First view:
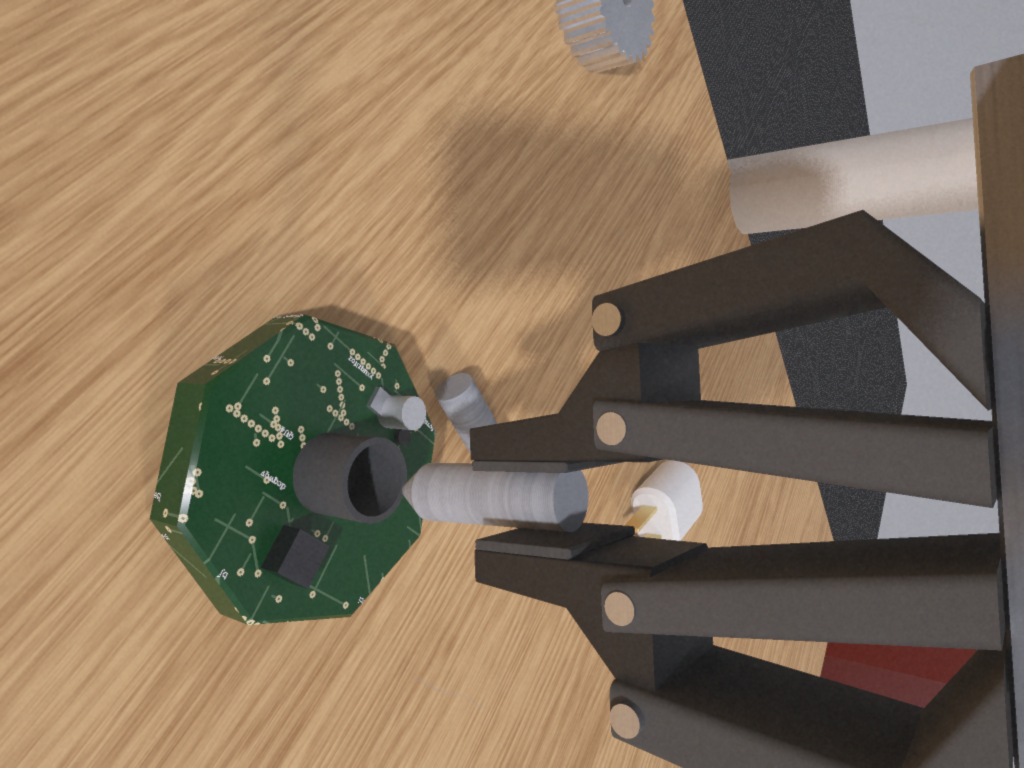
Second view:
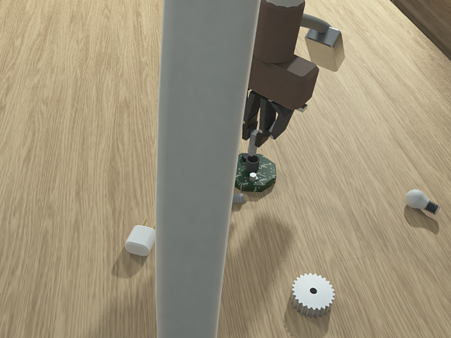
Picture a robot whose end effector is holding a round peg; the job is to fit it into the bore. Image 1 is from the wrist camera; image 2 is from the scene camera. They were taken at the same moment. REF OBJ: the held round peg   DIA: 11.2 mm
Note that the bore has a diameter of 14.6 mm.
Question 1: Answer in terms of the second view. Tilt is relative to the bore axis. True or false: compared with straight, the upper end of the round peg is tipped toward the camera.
True
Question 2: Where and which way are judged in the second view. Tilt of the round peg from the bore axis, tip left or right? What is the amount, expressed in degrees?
Left, 3°
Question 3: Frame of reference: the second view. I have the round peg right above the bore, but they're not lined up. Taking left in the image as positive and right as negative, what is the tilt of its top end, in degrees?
-3°
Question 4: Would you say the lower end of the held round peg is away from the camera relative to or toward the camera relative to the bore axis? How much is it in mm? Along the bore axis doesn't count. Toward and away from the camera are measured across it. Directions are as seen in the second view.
Toward, 1.6 mm
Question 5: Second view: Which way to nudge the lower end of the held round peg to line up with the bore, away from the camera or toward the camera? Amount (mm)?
Away, 1.6 mm
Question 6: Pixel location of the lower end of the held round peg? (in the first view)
(407, 490)
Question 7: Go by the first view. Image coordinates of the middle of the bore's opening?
(375, 480)
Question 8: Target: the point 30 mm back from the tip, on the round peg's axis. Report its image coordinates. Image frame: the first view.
(529, 496)
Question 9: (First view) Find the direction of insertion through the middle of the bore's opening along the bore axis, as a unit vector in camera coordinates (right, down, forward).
[-0.80, -0.02, 0.60]
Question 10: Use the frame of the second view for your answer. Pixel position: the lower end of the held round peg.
(251, 155)
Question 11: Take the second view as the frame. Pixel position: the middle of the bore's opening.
(253, 158)
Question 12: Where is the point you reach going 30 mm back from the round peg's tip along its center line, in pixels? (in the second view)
(254, 137)
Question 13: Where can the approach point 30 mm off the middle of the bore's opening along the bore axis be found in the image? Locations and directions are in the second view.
(255, 140)
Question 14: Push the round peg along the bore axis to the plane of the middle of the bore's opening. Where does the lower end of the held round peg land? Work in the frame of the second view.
(250, 159)
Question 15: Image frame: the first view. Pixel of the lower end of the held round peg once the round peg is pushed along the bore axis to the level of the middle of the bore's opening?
(385, 487)
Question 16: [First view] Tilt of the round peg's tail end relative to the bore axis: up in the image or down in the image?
Up
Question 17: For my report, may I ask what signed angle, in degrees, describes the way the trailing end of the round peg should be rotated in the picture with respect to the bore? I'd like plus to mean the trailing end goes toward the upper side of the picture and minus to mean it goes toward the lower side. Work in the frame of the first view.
-4°
